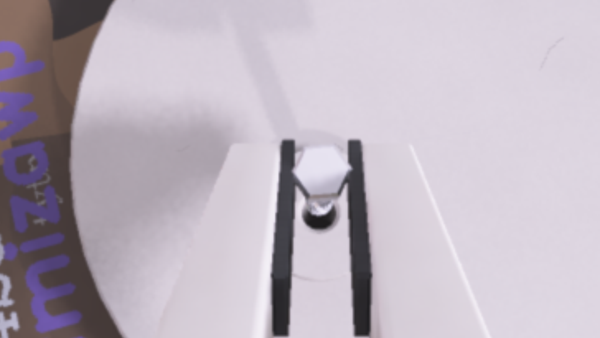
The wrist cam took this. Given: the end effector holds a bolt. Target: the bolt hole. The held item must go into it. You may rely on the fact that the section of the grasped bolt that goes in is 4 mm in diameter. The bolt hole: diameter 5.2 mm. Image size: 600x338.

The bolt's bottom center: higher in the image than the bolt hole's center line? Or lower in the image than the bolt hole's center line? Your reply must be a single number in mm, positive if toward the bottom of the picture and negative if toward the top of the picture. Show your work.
Bottom at (318, 201), bolt hole at (318, 212)
Gap along the axis ≈ 6.3 mm
Pushed straight in, it lands at (318, 211)
Its miss has a component of 1.2 px toward the top of the picture
Scale that way ≈ 6.52 px/mm
Offset = 1.2 / 6.52 = 0.2 mm
So: -0.2
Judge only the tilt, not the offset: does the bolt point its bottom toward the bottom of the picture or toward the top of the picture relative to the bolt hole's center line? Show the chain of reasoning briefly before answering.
Bottom at (318, 201)
20 mm back along its center line: (320, 179)
If it were straight, that would be at (318, 165)
The difference has a component of 14.3 px toward the bottom of the picture
At about 7.85 px/mm, that's 14.3 / 7.85 = 1.8 mm
Its tail end leans asin(1.8 / 20) = 5° that way, so its bottom points toward the top of the picture
So: Up
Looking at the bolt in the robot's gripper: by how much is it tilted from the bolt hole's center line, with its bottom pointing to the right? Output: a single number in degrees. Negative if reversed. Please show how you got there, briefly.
Bottom at (318, 201)
20 mm back along its center line: (320, 179)
If it were straight, that would be at (318, 165)
The difference has a component of 2.5 px to the right
At about 8.11 px/mm, that's 2.5 / 8.11 = 0.3 mm
Its tail end leans asin(0.3 / 20) = 1° that way, so its bottom points to the left
So: -1
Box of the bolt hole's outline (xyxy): [301, 195, 336, 229]
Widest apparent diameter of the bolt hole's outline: 35 px
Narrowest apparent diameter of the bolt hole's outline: 34 px
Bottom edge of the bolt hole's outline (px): (318, 229)
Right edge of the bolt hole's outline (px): (336, 212)
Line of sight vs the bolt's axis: 8°
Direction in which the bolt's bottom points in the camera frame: [-0.02, 0.17, 0.98]
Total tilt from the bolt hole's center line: 5°
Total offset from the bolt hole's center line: 0.2 mm
